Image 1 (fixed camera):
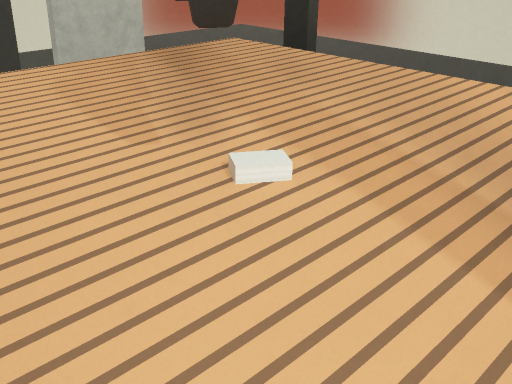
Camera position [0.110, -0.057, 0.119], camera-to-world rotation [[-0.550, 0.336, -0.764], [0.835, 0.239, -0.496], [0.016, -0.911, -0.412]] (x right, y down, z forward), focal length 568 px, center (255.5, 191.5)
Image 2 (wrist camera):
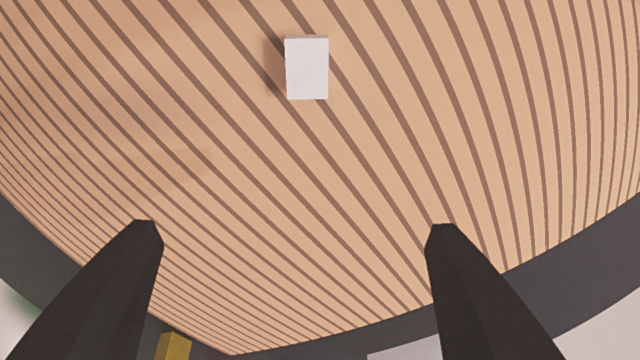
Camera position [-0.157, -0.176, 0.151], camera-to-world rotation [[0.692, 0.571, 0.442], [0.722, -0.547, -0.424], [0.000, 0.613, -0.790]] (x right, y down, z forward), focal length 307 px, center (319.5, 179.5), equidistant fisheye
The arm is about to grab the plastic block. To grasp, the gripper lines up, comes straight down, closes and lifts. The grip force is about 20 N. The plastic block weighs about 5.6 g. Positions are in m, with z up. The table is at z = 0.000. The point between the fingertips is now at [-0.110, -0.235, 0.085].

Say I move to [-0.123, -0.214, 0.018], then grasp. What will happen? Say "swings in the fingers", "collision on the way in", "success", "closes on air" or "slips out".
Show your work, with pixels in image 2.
Open fingertips: [212, 94] and [411, 94]
Their height above the table: 0.018 m
Way in: clear.
Between the pads: nothing. They close 0.008 m short of it.
Answer: closes on air

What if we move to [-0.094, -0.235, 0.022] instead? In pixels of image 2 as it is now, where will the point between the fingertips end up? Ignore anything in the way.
[321, 159]

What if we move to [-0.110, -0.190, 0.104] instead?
[421, 208]

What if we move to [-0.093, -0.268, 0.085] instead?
[265, 292]

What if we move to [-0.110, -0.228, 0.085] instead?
[303, 227]
